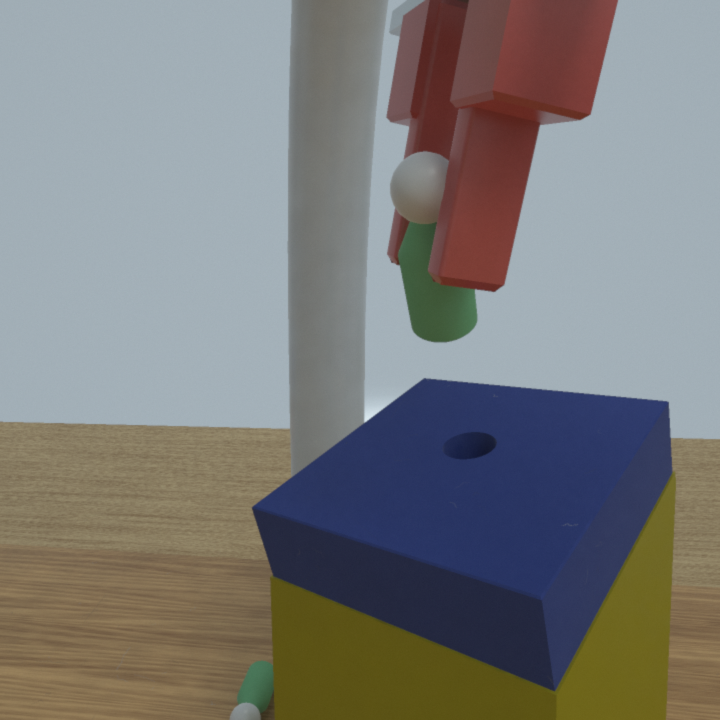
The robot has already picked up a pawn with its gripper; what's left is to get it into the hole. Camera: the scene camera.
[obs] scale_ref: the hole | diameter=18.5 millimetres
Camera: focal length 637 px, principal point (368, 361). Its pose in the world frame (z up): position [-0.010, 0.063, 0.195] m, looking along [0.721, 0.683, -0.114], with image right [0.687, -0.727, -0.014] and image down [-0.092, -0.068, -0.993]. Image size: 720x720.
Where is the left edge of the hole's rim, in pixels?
(442, 449)
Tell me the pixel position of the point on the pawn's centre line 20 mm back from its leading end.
(433, 247)
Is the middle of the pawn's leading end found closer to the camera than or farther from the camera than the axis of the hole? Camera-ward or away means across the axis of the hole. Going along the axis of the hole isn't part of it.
Closer
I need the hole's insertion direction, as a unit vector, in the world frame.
[0.30, 0.02, -0.95]
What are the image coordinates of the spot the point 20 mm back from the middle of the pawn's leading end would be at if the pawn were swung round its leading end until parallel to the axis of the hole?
(429, 235)
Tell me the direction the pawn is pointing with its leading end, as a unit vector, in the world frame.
[0.53, 0.25, -0.81]
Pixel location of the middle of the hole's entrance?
(469, 445)
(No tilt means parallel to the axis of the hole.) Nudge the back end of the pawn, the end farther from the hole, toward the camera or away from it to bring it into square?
Away from it
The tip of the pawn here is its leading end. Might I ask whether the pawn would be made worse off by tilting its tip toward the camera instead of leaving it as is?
No
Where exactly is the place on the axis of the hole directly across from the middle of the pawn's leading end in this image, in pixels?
(438, 268)
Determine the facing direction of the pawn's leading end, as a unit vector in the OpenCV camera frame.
[0.19, 0.74, 0.65]
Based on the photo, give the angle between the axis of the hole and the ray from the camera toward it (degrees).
61
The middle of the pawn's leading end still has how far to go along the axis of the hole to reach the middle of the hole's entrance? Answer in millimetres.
61.8 mm
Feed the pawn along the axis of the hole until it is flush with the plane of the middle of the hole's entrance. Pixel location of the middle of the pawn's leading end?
(483, 545)
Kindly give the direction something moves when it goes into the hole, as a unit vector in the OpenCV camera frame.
[0.21, 0.92, 0.34]
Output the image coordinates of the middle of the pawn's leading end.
(444, 322)
